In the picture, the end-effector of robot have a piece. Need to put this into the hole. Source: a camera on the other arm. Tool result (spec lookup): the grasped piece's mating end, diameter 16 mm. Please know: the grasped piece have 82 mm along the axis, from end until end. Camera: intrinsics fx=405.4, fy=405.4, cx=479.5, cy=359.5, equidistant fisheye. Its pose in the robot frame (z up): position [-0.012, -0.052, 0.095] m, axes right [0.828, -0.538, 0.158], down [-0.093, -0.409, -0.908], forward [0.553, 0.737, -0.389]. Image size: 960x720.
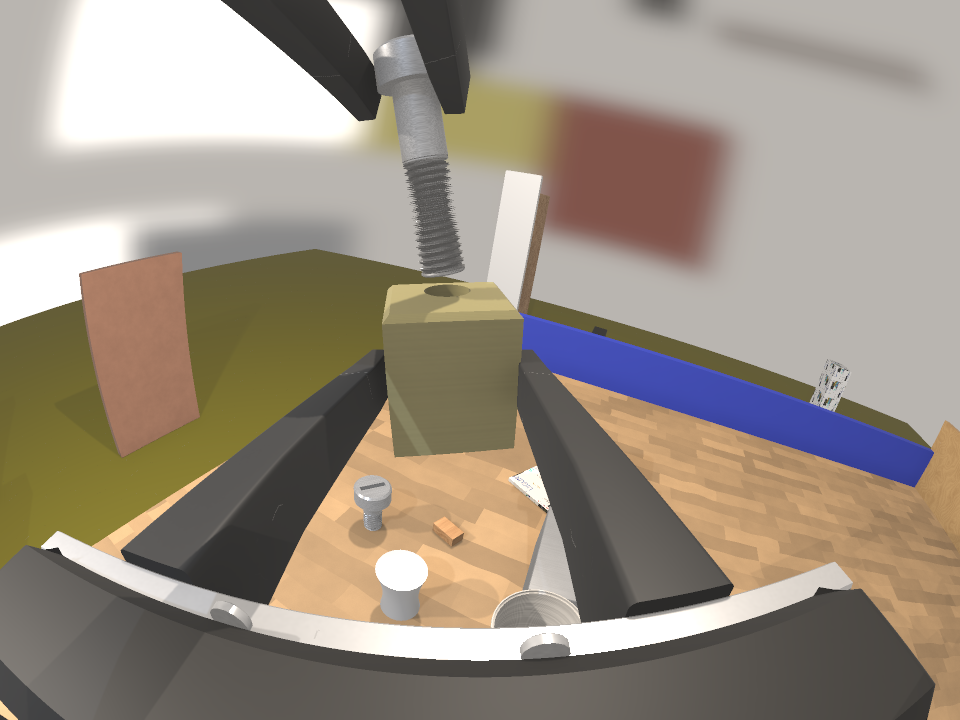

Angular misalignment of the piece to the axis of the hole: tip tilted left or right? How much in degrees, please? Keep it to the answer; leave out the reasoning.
right, 9 deg
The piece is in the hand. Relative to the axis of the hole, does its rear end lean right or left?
left
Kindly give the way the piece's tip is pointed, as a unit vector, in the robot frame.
[0.24, -0.17, -0.96]
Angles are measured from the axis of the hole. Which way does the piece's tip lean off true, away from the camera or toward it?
Toward
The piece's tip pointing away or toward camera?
toward
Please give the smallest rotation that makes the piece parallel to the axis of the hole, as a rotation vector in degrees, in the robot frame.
[7, 7, 1]
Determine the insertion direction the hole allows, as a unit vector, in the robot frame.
[0.13, -0.05, -0.99]
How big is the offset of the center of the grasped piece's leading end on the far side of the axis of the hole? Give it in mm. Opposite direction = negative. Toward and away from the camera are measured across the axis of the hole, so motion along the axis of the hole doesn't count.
-6.0
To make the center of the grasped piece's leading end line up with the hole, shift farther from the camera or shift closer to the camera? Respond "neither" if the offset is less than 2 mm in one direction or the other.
farther
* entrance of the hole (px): (447, 290)
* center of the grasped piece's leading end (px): (443, 272)
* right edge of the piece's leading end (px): (464, 269)
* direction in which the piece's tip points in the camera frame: [0.14, 0.91, 0.38]
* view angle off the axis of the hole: 75 deg
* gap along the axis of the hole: 8.1 mm
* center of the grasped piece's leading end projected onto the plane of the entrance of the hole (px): (443, 294)
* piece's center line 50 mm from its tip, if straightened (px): (444, 127)
